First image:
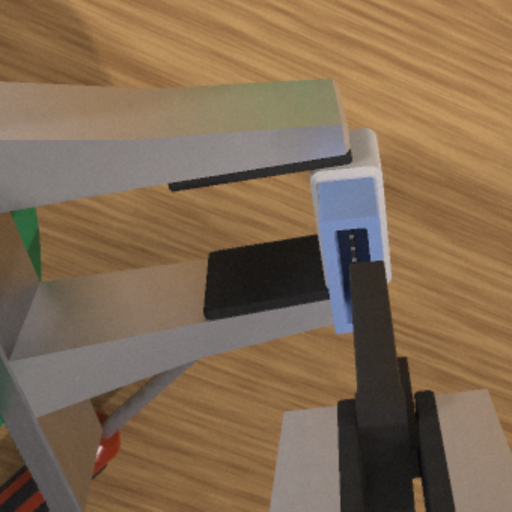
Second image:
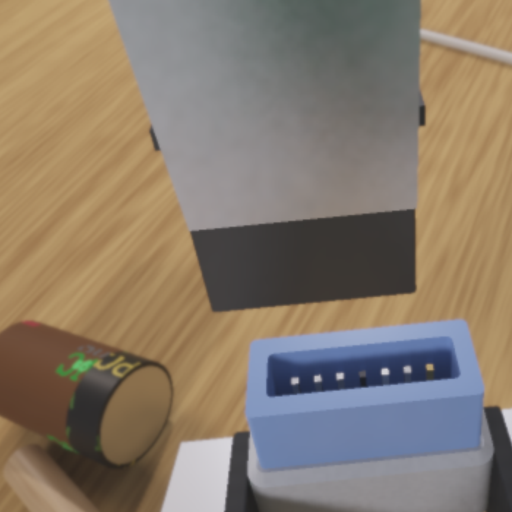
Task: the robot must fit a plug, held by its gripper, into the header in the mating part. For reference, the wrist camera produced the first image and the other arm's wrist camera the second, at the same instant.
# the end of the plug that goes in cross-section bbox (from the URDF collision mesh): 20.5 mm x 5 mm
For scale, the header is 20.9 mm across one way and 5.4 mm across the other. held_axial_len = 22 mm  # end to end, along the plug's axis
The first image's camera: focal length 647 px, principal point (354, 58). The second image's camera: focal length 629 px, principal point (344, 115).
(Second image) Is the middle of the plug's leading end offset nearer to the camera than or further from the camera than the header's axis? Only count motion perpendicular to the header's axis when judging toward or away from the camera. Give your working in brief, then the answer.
The second image: leading end at (314, 285), header at (361, 365)
The first image: leading end at (372, 312), header at (356, 277)
Let g be the gap along the axis, d the offset away from the second image's camera, and s the offset to the right in the second image
s ≈ -4.0 mm
In the second image it looks 8.0 mm out along the axis: 0.58 g + 0.82 d + 0.04 s = 8.0
In the first image it looks 4.9 mm out along the axis: 0.71 g - 0.06 d + 0.7 s = 4.9
Solving: g = 11.0 mm, d = 2.2 mm
Answer: further

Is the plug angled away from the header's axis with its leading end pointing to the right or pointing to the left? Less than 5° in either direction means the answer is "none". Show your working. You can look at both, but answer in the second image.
Leading end at (314, 285)
10 mm back along its center line: (303, 212)
If it were straight, that would be at (303, 212)
The difference has a component of 0.5 px to the right
At about 10.69 px/mm, that's 0.5 / 10.69 = 0.0 mm
Its back end leans asin(0.0 / 10) = 0° that way
Answer: none
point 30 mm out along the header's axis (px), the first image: (370, 460)
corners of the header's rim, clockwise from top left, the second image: (267, 354), (451, 335), (461, 377), (265, 397)
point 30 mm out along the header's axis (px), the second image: (340, 143)
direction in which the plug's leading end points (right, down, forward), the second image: [0.07, 0.84, 0.55]
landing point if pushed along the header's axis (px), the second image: (324, 353)
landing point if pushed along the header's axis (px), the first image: (366, 258)

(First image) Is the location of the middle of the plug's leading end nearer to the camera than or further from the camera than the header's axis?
nearer

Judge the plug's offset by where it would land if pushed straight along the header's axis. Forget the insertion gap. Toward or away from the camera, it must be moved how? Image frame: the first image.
Away from the camera
